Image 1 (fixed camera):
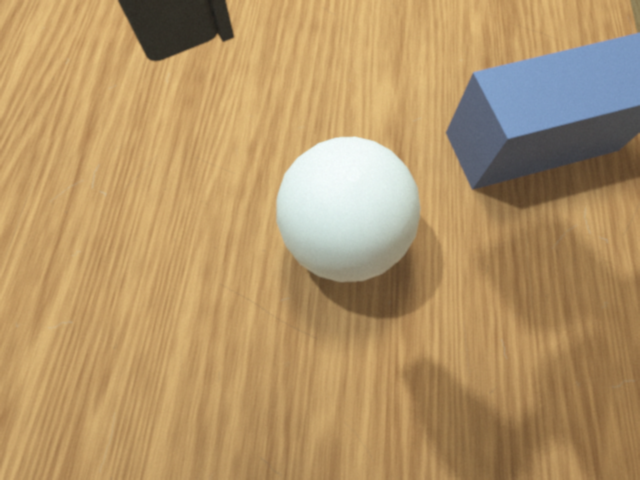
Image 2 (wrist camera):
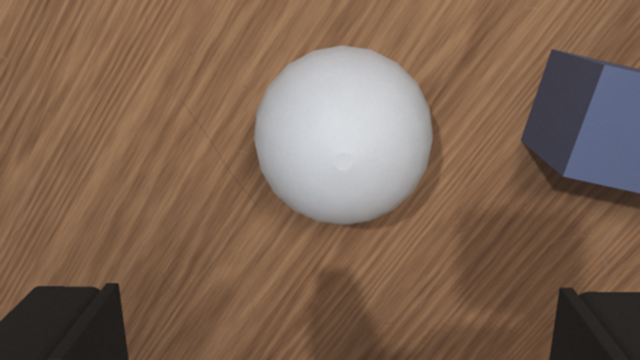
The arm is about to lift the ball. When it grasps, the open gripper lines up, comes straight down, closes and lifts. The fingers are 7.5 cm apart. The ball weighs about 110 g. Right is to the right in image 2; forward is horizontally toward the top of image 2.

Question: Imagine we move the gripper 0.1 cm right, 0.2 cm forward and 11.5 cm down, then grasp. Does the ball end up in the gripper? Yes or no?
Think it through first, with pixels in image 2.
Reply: Open fingertips: [237, 152] and [443, 153]
Their height above the table: 5.8 cm
Way in: clear.
The fingers overlap it by 1.2 cm from their tips.
They meet a corner or a slope.
That's too steep for friction to hold.
Answer: No

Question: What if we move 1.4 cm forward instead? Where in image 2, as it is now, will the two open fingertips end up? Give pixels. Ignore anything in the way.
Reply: [118, 268] and [560, 273]

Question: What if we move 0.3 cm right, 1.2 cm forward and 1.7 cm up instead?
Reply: [95, 337] and [624, 344]

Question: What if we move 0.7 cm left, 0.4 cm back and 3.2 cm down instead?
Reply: [148, 274] and [469, 277]
